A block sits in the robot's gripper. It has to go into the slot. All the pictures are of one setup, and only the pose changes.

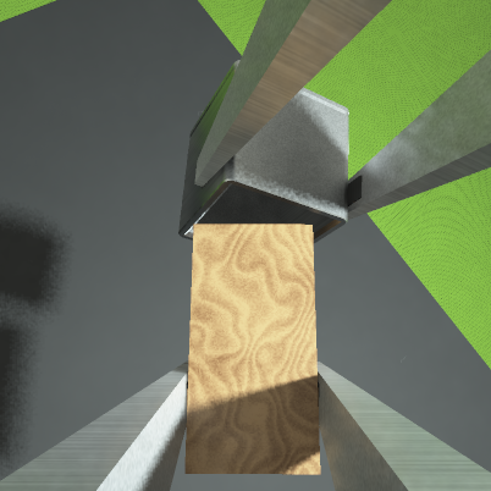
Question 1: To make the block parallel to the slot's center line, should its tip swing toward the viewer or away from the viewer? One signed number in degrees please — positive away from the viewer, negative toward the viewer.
1
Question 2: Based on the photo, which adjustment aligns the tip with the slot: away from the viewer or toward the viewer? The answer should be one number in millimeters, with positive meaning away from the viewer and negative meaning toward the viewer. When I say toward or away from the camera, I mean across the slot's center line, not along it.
5.2
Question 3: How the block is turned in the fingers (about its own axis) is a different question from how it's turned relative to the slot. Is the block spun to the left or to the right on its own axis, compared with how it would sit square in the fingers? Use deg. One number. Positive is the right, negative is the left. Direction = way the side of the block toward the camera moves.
0
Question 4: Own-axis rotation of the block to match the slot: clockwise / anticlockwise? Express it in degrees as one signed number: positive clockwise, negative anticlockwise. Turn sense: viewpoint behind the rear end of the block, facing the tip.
27
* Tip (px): [253, 248]
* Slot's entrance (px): [258, 228]
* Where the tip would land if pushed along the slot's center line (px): [255, 221]

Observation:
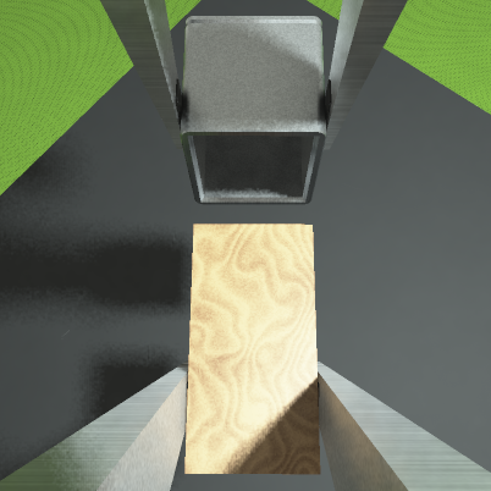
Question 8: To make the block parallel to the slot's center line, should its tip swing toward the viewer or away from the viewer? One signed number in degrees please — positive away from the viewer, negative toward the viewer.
0
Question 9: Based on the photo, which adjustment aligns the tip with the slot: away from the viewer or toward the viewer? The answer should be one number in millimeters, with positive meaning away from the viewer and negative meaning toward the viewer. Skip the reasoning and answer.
0.0
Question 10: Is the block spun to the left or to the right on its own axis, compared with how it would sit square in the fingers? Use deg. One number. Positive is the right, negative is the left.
0
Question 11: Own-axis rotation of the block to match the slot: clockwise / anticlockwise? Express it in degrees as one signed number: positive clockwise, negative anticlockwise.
0
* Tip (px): [253, 248]
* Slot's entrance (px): [253, 172]
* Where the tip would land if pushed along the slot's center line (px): [253, 172]

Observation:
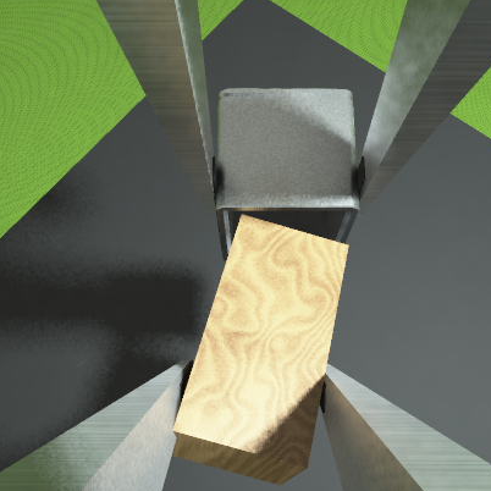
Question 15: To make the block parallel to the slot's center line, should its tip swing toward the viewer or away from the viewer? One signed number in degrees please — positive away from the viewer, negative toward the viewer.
-13
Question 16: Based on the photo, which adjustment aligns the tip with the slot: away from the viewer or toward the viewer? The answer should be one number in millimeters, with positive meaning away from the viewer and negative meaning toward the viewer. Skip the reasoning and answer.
-0.4
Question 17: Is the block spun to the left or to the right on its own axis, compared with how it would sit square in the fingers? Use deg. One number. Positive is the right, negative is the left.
9
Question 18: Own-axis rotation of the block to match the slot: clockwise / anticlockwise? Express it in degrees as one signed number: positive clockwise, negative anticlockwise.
-7
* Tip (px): [284, 259]
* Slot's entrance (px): [283, 238]
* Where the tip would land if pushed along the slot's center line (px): [283, 239]

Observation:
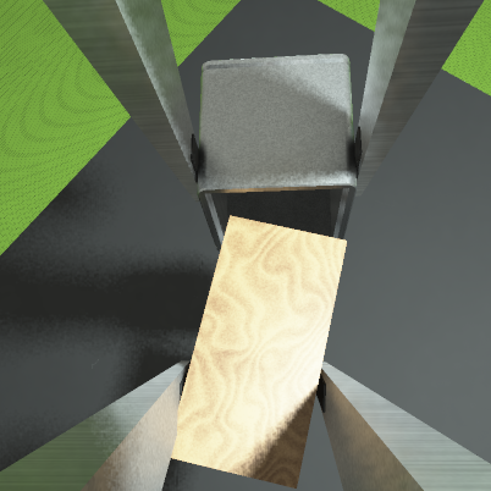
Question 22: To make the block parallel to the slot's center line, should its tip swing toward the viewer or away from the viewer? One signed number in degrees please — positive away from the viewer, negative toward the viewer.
0
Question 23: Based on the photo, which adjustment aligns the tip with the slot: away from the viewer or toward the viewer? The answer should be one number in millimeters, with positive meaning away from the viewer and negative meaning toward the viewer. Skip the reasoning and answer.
-6.7
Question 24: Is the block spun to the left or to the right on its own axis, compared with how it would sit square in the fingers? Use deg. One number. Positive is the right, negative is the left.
0
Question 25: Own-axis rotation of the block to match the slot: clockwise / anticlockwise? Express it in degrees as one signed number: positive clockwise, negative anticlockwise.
-4
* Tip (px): [284, 251]
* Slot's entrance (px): [277, 223]
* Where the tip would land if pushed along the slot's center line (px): [284, 232]

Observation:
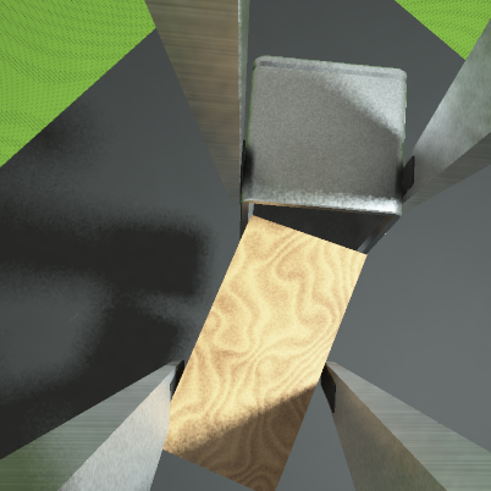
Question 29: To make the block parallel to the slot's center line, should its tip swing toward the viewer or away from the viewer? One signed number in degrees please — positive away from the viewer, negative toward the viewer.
-2
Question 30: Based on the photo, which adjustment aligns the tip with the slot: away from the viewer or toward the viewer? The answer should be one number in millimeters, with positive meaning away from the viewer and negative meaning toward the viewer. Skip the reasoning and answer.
-3.0
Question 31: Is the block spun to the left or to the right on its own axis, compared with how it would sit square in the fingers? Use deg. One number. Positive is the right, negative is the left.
-6
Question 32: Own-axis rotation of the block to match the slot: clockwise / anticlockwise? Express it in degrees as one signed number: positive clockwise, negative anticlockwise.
8
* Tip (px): [307, 255]
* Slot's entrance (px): [310, 233]
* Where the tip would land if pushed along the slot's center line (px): [308, 236]

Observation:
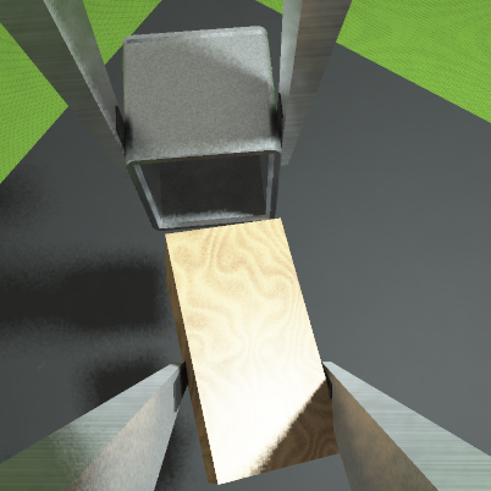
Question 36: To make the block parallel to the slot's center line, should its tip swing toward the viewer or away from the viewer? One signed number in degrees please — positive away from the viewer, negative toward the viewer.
0
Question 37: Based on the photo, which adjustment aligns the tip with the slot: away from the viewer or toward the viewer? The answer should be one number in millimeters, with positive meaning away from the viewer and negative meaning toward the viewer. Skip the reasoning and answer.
-7.1
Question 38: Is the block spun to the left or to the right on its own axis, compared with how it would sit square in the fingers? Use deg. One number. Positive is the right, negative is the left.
9
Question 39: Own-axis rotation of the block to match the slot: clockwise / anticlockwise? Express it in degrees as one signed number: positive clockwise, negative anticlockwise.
-10
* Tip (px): [218, 251]
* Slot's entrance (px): [210, 195]
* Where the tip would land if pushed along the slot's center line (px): [215, 205]

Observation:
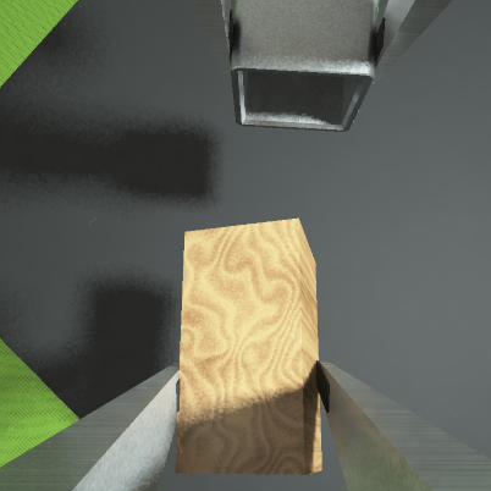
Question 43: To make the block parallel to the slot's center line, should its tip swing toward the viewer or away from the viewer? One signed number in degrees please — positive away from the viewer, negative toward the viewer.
-15
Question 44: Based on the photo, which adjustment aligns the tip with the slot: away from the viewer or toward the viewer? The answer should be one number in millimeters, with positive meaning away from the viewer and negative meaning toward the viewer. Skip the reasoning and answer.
12.1
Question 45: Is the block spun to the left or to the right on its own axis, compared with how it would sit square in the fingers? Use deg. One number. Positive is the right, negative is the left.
-15
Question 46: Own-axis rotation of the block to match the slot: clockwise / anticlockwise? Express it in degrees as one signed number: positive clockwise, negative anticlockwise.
15
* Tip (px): [255, 248]
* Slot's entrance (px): [297, 103]
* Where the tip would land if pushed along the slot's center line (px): [265, 86]
